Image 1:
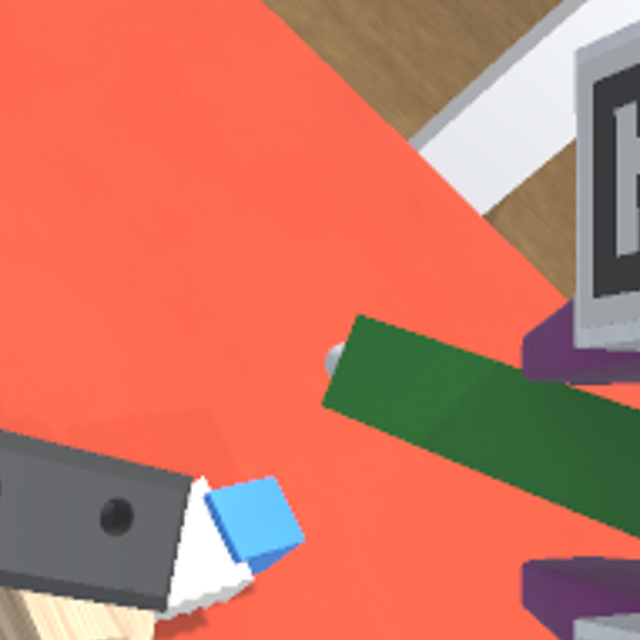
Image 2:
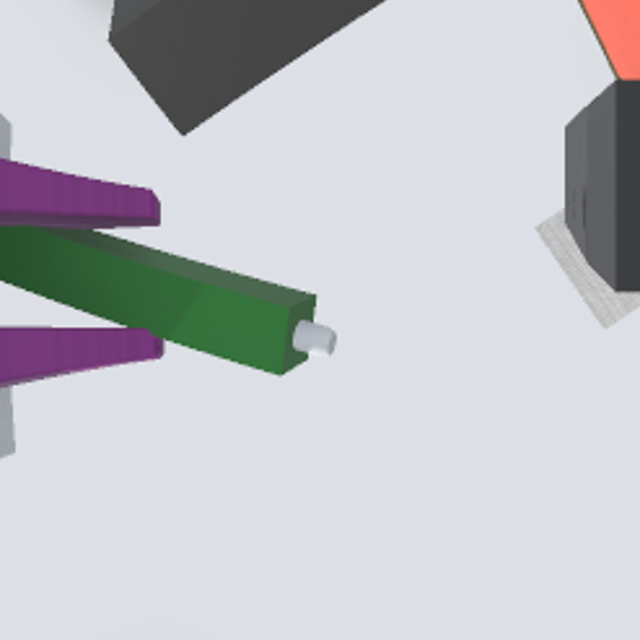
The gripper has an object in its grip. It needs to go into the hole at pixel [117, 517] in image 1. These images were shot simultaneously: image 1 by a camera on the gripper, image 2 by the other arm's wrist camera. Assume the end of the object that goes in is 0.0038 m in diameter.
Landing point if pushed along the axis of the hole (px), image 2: (567, 345)
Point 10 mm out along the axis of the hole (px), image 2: (482, 190)
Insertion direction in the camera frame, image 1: [-0.75, -0.07, 0.65]
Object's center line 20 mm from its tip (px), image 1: (501, 422)
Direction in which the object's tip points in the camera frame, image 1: [-0.79, -0.29, 0.55]
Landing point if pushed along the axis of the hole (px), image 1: (175, 353)
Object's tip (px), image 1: (336, 360)
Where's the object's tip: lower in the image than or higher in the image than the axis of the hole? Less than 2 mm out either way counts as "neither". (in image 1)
Higher
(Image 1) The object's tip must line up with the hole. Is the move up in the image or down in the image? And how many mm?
18.6 mm down
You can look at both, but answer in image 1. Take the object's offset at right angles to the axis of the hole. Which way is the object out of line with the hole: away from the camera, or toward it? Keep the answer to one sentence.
It is out of line away from the camera.
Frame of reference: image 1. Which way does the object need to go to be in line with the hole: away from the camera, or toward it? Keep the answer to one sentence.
It needs to go toward the camera.
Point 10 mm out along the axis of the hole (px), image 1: (163, 529)
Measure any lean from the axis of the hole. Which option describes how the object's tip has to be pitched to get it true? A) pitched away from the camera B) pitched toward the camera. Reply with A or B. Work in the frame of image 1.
A
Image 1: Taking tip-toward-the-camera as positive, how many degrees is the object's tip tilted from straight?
8 degrees
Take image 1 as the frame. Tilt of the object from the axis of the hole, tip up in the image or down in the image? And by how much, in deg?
12° up
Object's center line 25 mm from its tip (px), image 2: (160, 293)
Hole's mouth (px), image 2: (567, 190)
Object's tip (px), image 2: (332, 343)
